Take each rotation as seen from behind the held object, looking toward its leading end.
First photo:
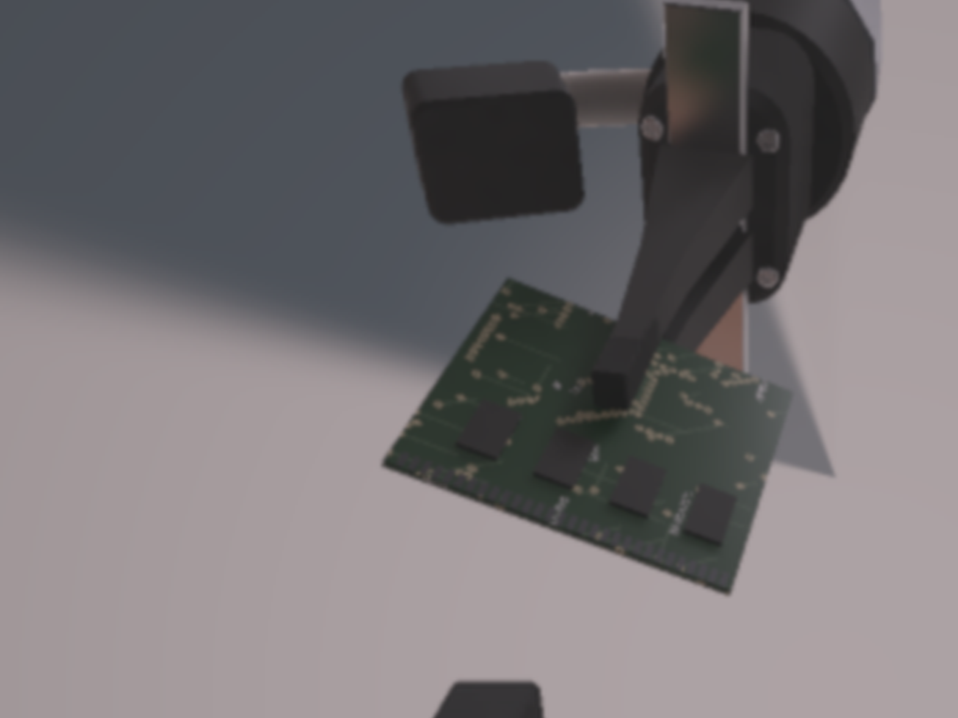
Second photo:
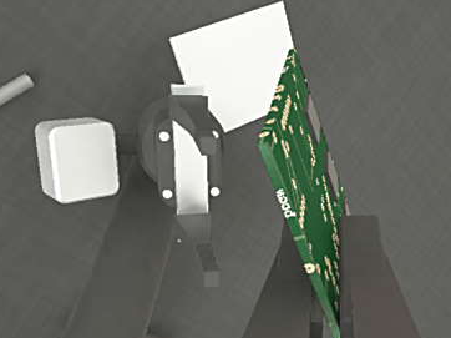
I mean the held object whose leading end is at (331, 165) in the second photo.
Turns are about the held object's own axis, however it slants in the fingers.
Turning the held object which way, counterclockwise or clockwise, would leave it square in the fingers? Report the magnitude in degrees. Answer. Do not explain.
17° clockwise
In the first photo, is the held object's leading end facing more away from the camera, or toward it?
Toward
